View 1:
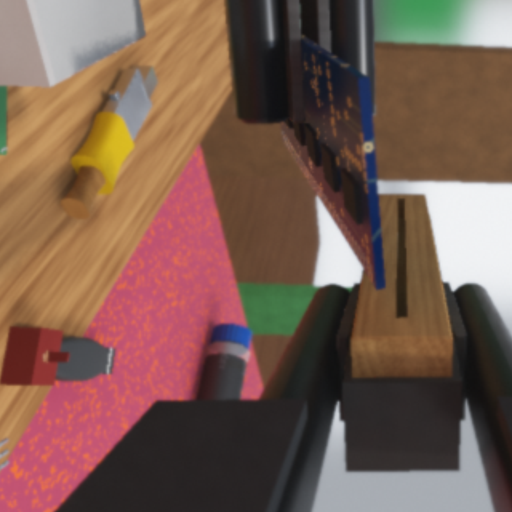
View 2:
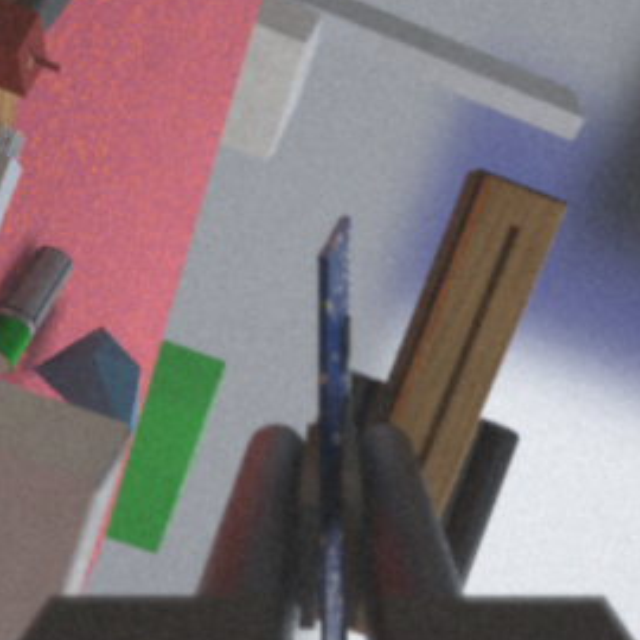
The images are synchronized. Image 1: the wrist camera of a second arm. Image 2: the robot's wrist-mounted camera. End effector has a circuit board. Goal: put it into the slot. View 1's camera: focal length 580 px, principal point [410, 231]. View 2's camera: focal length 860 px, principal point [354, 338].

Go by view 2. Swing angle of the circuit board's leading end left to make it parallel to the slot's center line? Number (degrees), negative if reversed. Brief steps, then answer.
Leading end at [344, 437]
30 mm back along its center line: [326, 518]
If it were straight, that would be at [347, 491]
The difference has a component of 21.4 px left
At about 6.62 px/mm, that's 21.4 / 6.62 = 3.2 mm
Its tail end leans asin(3.2 / 30) = 6° that way, so its leading end points right
Answer: +6
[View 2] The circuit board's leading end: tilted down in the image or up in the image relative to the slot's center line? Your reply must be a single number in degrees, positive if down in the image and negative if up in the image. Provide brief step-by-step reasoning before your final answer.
Leading end at [344, 437]
30 mm back along its center line: [326, 518]
If it were straight, that would be at [347, 491]
The difference has a component of 28.6 px down in the image
At about 6.34 px/mm, that's 28.6 / 6.34 = 4.5 mm
Its tail end leans asin(4.5 / 30) = 9° that way, so its leading end points up in the image
Answer: -9
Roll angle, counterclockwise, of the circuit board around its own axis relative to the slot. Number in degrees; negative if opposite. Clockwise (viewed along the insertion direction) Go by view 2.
+20
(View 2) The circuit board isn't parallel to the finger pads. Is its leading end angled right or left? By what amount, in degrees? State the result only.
6° right
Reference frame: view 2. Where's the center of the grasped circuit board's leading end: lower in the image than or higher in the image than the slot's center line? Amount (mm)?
0.2 mm higher
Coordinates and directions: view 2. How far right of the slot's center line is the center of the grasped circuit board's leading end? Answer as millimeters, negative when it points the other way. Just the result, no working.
-18.7
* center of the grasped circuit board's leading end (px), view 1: [320, 195]
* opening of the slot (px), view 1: [401, 241]
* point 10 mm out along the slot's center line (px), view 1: [401, 199]
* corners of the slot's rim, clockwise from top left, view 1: [397, 199], [404, 199], [407, 314], [395, 314]
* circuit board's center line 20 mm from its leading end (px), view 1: [309, 105]
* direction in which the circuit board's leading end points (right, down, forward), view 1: [0.05, 0.89, 0.46]
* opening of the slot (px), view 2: [437, 421]
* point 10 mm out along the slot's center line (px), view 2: [443, 434]
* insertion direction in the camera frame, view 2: [-0.03, -0.15, 0.99]
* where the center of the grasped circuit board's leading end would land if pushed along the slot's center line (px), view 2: [344, 420]
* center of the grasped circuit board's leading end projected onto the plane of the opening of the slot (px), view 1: [323, 250]
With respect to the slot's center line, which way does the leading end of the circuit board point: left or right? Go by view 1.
right
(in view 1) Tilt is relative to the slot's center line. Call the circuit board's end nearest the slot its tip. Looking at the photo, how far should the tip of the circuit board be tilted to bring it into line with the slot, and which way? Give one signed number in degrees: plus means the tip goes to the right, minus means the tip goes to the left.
-3°
